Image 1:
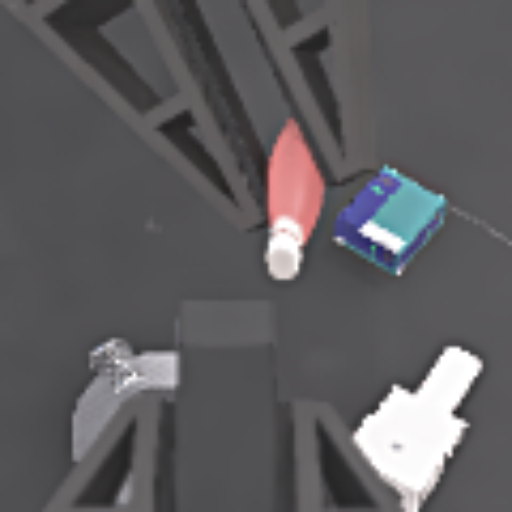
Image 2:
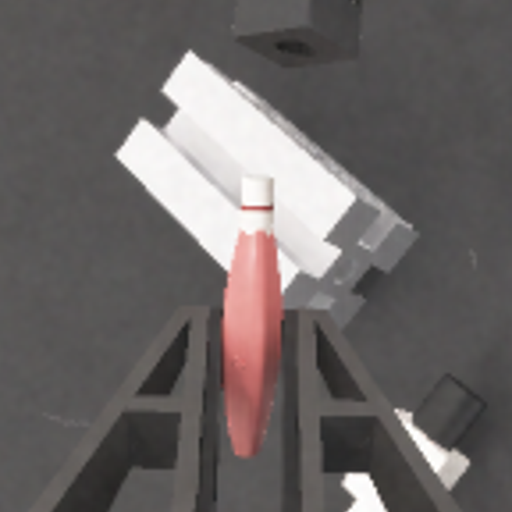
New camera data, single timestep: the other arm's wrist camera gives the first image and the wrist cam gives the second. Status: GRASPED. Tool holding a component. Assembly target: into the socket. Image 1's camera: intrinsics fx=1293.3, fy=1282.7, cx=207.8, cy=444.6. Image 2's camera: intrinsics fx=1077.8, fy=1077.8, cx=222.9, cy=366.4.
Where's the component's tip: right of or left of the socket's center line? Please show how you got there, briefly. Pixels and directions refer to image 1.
Tip at (282, 264), socket at (226, 333)
Gap along the axis ≈ 13.6 mm
Pushed straight in, it lands at (284, 356)
Its miss has a component of 57.7 px right
Scale that way ≈ 9.0 px/mm
Offset = 57.7 / 9.0 = 6.4 mm
Answer: right
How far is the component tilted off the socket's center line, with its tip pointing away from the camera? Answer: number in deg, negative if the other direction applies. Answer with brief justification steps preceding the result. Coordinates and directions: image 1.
Tip at (282, 264)
20 mm back along its center line: (297, 178)
If it were straight, that would be at (279, 143)
The difference has a component of 30.3 px away from the camera
At about 5.6 px/mm, that's 30.3 / 5.6 = 5.4 mm
Its rear end leans asin(5.4 / 20) = 16° that way, so its tip points towards the camera
Answer: -16
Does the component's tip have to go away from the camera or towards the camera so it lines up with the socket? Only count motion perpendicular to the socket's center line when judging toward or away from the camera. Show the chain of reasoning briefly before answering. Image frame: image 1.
Image 1: tip at (282, 264), socket at (226, 333)
Image 2: tip at (258, 177), socket at (295, 48)
Let g be the gap along the axis, d the offset away from image 1's camera, and s the offset to the right in image 1
s ≈ 6.4 mm
In image 1 it looks 8.2 mm out along the axis: 0.8 g - 0.61 d + 0.02 s = 8.2
In image 2 it looks 15.1 mm out along the axis: 0.95 g + 0.27 d + 0.17 s = 15.1
Solving: g = 13.5 mm, d = 4.5 mm
Answer: towards
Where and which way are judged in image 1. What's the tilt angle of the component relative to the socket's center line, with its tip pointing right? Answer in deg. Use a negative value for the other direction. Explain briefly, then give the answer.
Tip at (282, 264)
20 mm back along its center line: (297, 178)
If it were straight, that would be at (279, 143)
The difference has a component of 17.9 px right
At about 7.83 px/mm, that's 17.9 / 7.83 = 2.3 mm
Its rear end leans asin(2.3 / 20) = 7° that way, so its tip points left
Answer: -7
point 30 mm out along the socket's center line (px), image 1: (227, 138)
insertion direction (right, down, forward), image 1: [-0.01, 0.85, -0.53]
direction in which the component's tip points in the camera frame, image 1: [-0.14, 0.66, -0.73]
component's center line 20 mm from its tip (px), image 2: (252, 339)
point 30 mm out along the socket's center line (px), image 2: (270, 310)
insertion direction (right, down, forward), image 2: [0.10, -0.99, 0.03]
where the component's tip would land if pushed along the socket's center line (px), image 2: (269, 66)
